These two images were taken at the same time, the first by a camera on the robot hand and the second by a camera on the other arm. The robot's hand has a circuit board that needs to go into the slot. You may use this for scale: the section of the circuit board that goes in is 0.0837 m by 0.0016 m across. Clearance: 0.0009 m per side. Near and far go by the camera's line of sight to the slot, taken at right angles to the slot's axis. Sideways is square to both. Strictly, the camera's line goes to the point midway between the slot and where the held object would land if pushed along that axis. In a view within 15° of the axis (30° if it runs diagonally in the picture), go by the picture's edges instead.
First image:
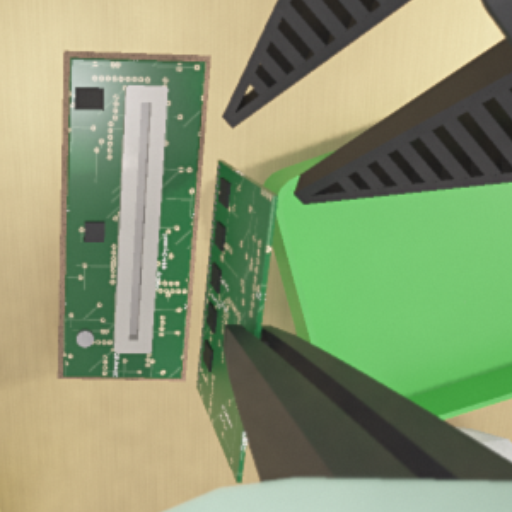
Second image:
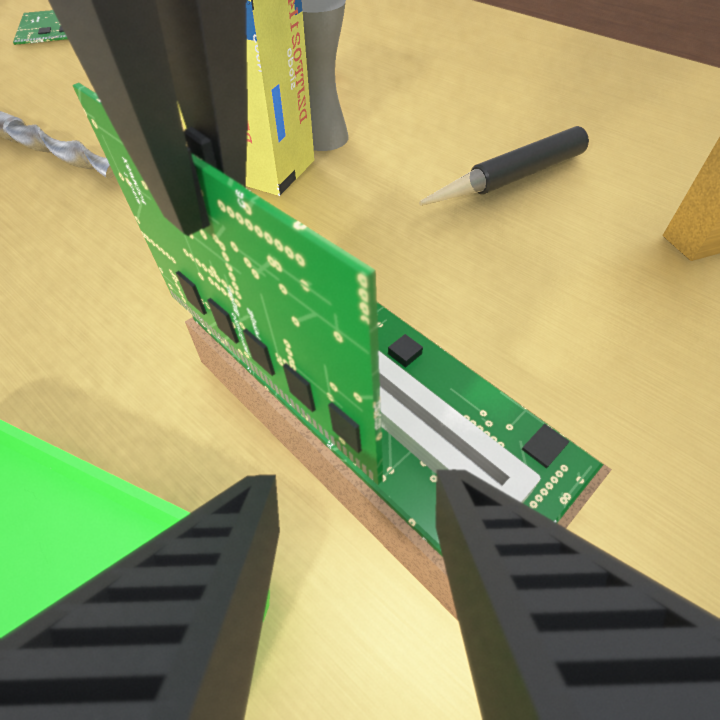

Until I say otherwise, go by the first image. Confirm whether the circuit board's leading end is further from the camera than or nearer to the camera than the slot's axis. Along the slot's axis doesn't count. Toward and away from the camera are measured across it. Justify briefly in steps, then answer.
The first image: leading end at (208, 279), slot at (139, 227)
The second image: leading end at (261, 374), slot at (375, 376)
Let g be the gap along the axis, d the offset away from the first image's camera, and s the offset to the right in the first image
s ≈ 11.2 mm
In the first image it looks 26.9 mm out along the axis: 0.22 g + 0.97 d - 0.1 s = 26.9
In the second image it looks -0.7 mm out along the axis: 0.59 g + 0.13 d - 0.8 s = -0.7
Solving: g = 8.0 mm, d = 27.1 mm
=> further
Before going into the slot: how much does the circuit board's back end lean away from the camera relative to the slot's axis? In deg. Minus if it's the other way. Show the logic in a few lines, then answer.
Leading end at (208, 279)
30 mm back along its center line: (229, 311)
If it were straight, that would be at (227, 306)
The difference has a component of 4.6 px further from the camera
At about 3.03 px/mm, that's 4.6 / 3.03 = 1.5 mm
Its back end leans asin(1.5 / 30) = 3° that way, so its leading end points nearer to the camera
=> +3
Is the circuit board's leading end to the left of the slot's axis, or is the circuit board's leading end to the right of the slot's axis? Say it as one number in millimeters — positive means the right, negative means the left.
+11.2
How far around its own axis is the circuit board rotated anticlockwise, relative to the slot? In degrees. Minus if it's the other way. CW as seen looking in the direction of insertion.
0
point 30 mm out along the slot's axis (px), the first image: (148, 246)
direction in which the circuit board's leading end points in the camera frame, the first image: [-0.04, -0.33, 0.94]
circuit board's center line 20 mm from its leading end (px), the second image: (243, 320)
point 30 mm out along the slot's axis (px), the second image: (378, 296)
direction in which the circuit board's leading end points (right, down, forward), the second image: [0.05, 0.63, 0.78]
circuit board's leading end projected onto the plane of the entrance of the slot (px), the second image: (266, 392)
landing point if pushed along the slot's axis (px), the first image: (204, 273)
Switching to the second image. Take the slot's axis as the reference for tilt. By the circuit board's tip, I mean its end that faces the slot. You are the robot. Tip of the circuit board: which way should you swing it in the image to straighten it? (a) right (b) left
b
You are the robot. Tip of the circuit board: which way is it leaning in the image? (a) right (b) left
a
